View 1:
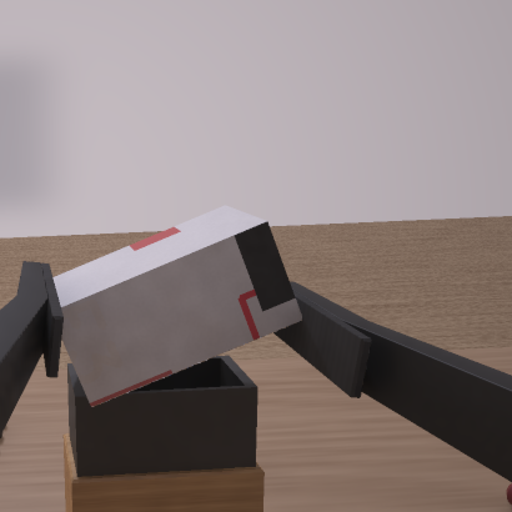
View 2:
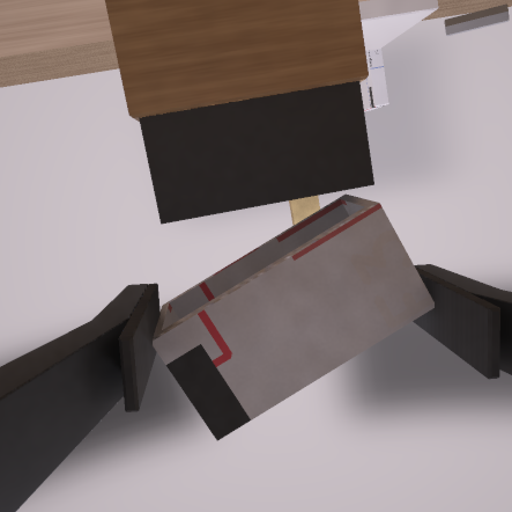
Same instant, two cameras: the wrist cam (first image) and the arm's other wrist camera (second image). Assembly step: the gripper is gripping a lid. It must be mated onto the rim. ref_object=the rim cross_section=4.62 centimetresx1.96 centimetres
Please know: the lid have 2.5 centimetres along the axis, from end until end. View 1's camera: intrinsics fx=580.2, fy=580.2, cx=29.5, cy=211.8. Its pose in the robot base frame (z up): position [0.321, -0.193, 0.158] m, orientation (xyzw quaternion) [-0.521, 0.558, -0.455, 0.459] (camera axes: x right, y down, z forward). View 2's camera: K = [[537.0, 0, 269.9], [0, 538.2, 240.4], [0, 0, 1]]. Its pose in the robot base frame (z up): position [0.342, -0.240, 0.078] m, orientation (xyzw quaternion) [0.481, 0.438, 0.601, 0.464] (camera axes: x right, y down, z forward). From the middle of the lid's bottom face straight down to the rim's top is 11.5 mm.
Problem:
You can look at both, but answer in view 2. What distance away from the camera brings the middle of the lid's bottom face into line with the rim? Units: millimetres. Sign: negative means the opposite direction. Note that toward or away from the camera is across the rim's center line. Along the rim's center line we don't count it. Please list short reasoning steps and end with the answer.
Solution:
View 2: leading end at (258, 258), rim at (265, 201)
View 1: leading end at (180, 343), rim at (157, 374)
Let g be the gap along the axis, d the offset away from view 2's camera, and s the offset to the right in view 2
s ≈ -3.6 mm
In view 2 it looks 12.1 mm out along the axis: 1.0 g - 0.08 d = 12.1
In view 1 it looks 7.8 mm out along the axis: 0.91 g + 0.4 d - 0.13 s = 7.8
Solving: g = 11.5 mm, d = -7.8 mm
=> 7.8
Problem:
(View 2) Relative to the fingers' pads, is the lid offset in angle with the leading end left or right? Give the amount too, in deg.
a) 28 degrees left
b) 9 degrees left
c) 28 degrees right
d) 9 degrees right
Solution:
a
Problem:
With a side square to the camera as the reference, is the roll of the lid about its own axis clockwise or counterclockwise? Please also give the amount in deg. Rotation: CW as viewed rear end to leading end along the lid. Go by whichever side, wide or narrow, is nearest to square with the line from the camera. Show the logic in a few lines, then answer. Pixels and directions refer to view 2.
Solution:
Across its leading end, its midline runs from (156, 321) to (360, 196)
Square to the camera, that would run from (155, 322) to (360, 196)
So it's rolled about 1° counterclockwise
=> 1 degree counterclockwise
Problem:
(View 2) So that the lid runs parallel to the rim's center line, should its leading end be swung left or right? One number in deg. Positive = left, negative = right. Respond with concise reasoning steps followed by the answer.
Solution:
Leading end at (258, 258)
20 mm back along its center line: (304, 333)
If it were straight, that would be at (274, 345)
The difference has a component of 31.3 px right
At about 4.44 px/mm, that's 31.3 / 4.44 = 7.0 mm
Its rear end leans asin(7.0 / 20) = 20° that way, so its leading end points left
=> -20
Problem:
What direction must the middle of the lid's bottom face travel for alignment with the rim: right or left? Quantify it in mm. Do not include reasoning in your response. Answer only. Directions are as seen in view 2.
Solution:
3.6 mm right
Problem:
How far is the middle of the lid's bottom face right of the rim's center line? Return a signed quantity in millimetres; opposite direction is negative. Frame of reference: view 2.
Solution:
-3.6
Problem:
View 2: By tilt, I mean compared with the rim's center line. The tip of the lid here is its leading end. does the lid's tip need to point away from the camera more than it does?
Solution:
yes
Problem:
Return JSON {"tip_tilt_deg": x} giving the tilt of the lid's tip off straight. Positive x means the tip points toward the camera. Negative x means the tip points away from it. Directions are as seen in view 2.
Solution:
{"tip_tilt_deg": 2}
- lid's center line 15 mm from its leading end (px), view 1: (159, 290)
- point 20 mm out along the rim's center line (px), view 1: (156, 302)
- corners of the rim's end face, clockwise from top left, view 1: (67, 363), (228, 355), (258, 387), (74, 396)
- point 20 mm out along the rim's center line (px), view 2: (279, 285)
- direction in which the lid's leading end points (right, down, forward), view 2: [-0.51, -0.84, -0.19]
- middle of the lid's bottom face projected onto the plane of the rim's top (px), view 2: (249, 207)
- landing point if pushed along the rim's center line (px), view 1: (180, 386)
